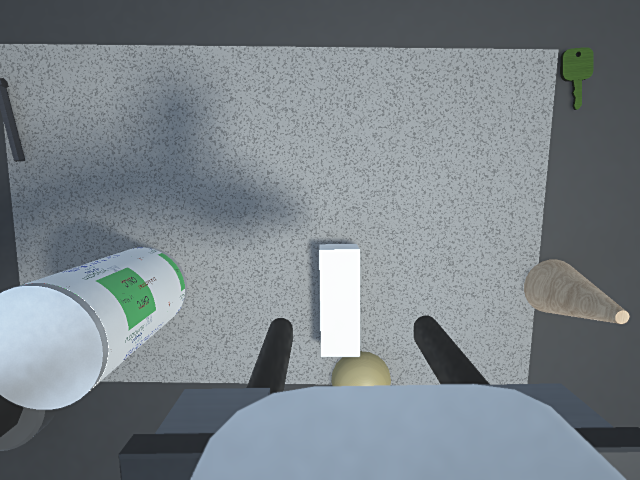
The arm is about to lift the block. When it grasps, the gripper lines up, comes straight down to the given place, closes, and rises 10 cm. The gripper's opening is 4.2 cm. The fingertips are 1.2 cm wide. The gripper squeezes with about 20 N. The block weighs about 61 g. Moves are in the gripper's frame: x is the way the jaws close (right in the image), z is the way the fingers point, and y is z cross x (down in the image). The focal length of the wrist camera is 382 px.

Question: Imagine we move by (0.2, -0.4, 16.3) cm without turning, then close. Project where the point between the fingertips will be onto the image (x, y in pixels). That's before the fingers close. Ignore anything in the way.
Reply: (338, 247)

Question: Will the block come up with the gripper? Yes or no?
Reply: Yes
